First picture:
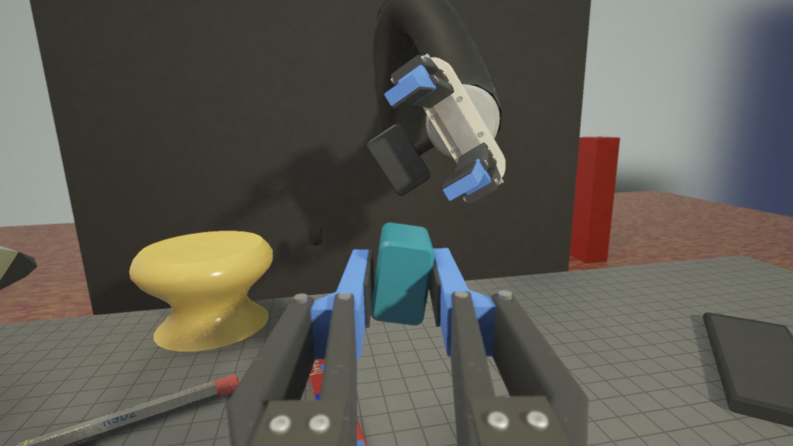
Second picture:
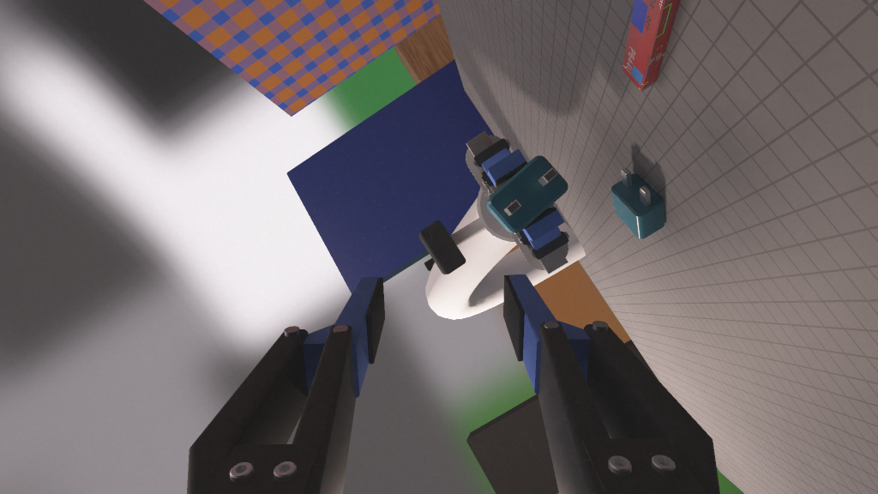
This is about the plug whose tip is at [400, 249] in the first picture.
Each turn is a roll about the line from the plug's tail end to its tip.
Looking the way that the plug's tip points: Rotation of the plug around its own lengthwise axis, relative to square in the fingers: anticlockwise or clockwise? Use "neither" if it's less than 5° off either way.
clockwise

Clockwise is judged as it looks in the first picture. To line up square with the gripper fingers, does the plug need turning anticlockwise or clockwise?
anticlockwise

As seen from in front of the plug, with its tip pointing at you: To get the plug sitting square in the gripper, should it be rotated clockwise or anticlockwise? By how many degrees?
9° clockwise

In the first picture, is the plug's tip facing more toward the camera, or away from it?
away
